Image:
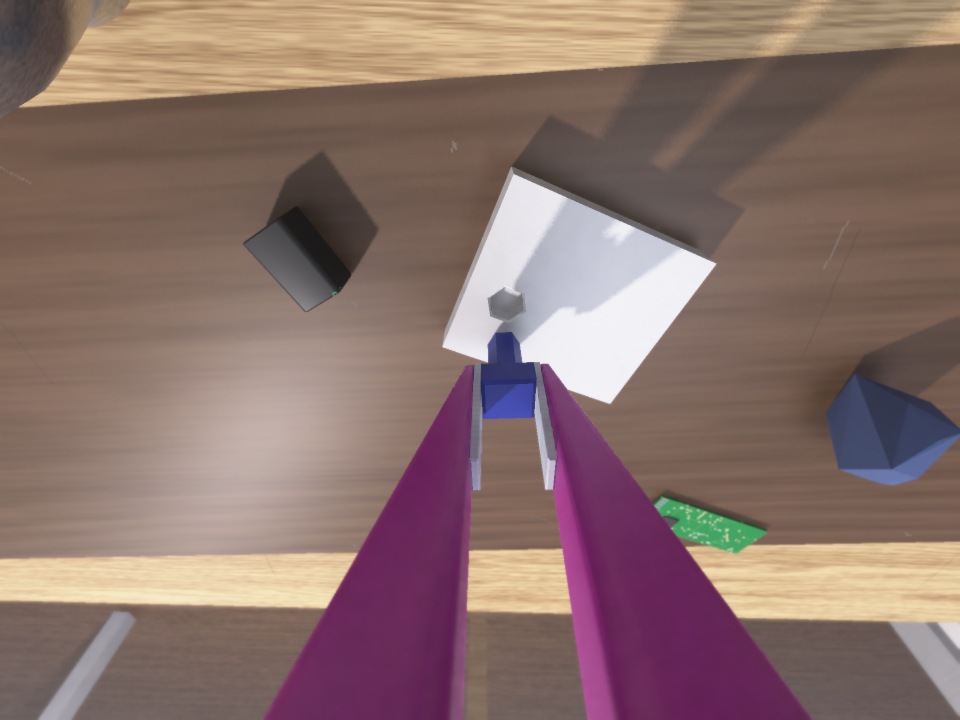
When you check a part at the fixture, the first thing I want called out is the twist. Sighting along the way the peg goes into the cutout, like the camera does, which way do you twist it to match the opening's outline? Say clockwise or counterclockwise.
clockwise

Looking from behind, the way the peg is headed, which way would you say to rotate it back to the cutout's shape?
Clockwise.

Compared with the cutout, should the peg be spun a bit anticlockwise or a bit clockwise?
clockwise

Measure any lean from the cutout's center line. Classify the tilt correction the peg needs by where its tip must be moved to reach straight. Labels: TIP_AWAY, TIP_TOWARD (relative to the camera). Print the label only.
TIP_AWAY

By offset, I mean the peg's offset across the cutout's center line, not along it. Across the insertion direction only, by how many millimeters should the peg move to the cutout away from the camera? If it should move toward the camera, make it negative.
-13.8 mm

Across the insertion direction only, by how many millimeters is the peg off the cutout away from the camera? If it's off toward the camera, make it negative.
+13.8 mm

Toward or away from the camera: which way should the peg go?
Toward the camera

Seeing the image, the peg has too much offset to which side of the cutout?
The left

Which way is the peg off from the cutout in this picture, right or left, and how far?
Left, 2.0 mm

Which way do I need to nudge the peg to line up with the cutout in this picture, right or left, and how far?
Right, 2.0 mm
